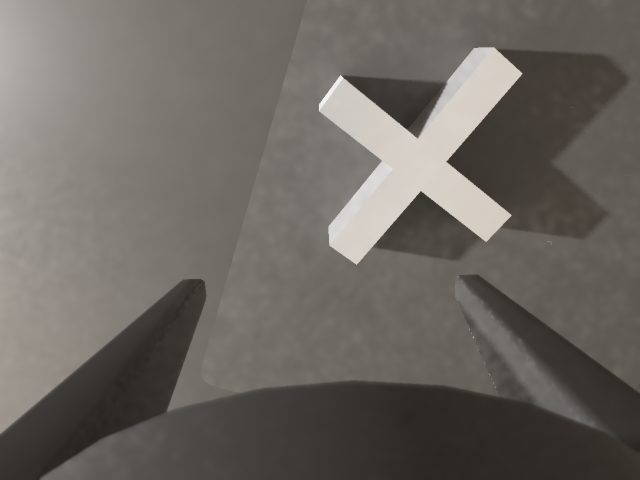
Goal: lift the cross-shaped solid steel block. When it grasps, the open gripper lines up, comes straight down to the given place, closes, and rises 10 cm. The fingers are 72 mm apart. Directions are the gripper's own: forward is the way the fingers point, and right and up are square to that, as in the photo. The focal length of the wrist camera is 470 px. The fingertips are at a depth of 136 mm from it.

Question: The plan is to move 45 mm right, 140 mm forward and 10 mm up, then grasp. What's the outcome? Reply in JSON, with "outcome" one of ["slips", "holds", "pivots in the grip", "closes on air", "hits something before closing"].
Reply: {"outcome": "holds"}

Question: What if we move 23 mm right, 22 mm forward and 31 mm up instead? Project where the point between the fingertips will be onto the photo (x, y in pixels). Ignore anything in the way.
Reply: [401, 162]
